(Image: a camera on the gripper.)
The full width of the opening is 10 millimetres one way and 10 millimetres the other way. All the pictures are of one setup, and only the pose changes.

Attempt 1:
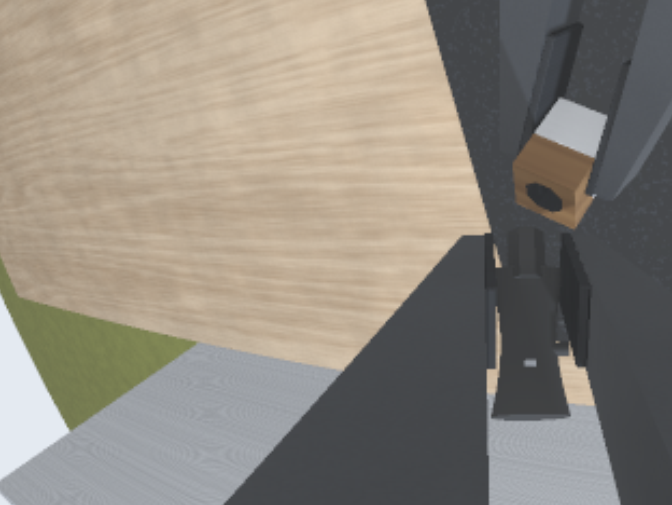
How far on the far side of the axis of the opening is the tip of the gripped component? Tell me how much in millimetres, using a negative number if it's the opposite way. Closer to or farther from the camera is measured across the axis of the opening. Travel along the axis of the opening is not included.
3.4
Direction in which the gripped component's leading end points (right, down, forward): [0.00, -0.84, 0.55]

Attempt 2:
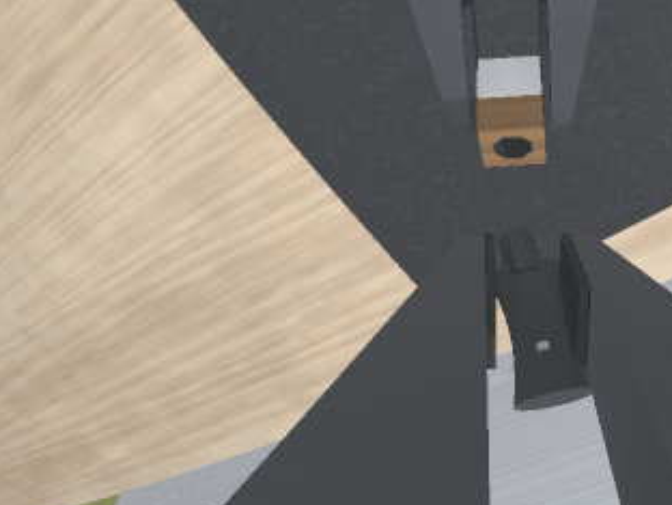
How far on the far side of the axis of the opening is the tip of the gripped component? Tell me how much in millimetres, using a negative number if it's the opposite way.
0.4
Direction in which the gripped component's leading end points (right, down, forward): [-0.15, -0.67, 0.73]

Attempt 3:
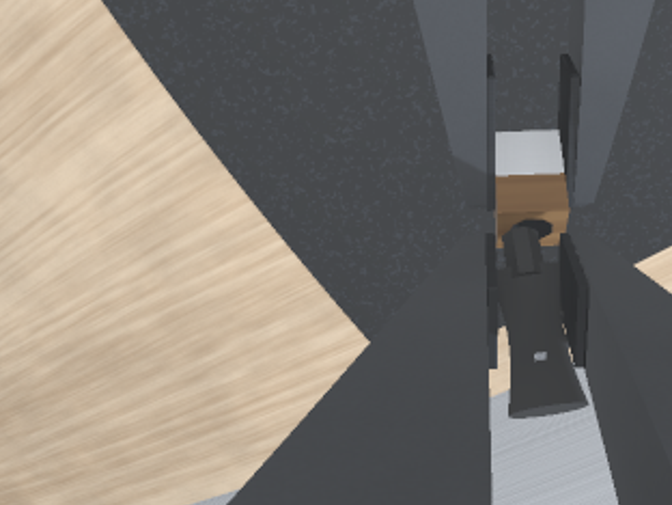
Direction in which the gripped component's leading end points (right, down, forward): [-0.10, -0.77, 0.63]

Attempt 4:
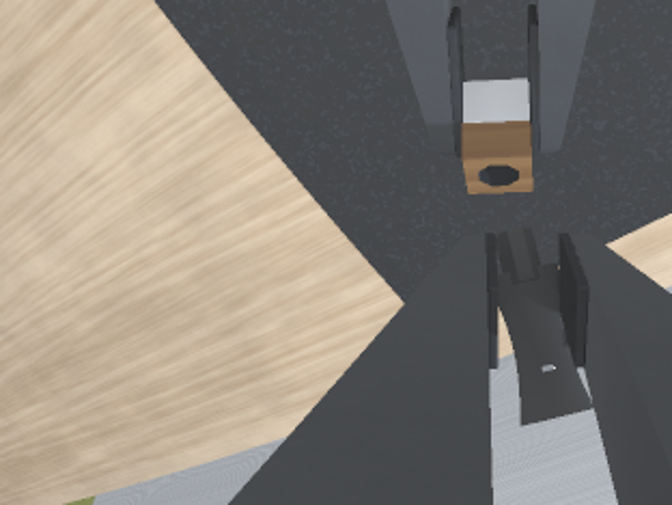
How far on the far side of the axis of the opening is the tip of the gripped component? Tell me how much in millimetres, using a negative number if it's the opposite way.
-0.2
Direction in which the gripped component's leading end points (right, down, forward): [-0.22, -0.91, 0.36]

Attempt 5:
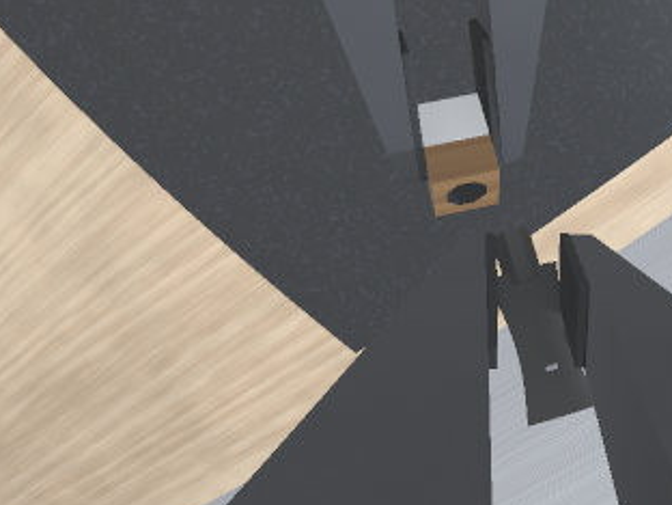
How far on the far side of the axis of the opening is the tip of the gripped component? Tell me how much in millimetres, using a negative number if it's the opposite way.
-1.8
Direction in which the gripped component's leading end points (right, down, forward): [-0.27, -0.90, 0.33]

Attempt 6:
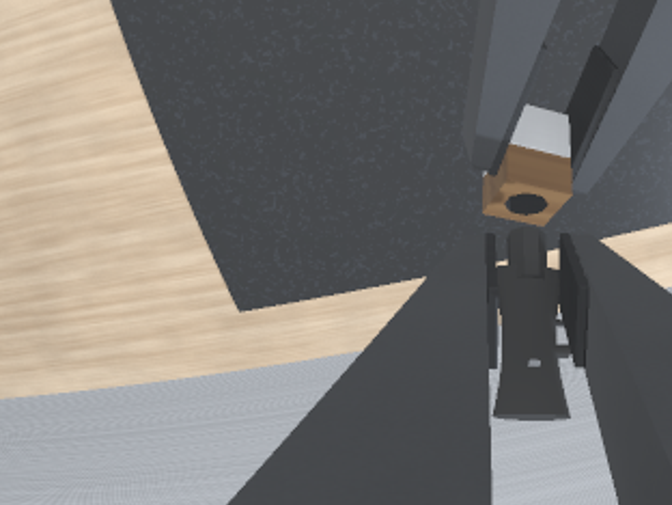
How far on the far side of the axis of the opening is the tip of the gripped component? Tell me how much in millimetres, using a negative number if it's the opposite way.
1.7
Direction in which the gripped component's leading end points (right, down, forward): [0.00, -0.84, 0.55]
